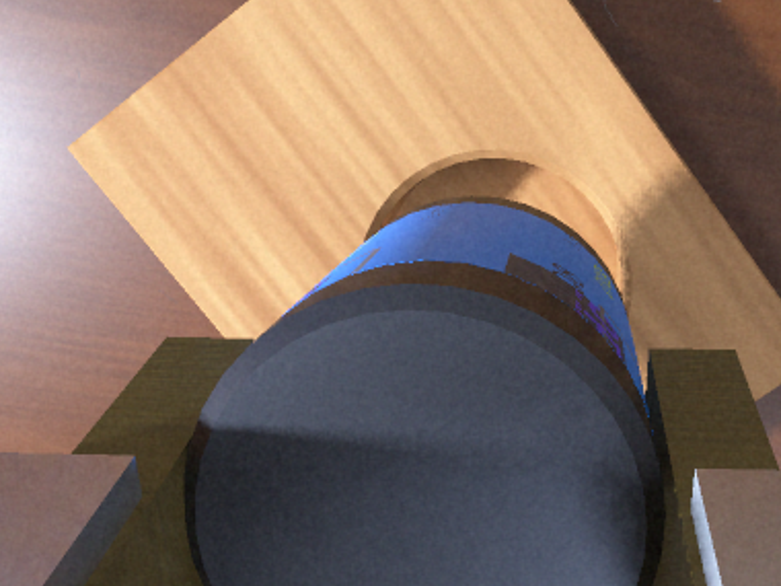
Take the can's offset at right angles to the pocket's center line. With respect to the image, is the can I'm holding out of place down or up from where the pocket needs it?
down

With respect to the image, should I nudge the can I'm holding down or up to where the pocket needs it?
up
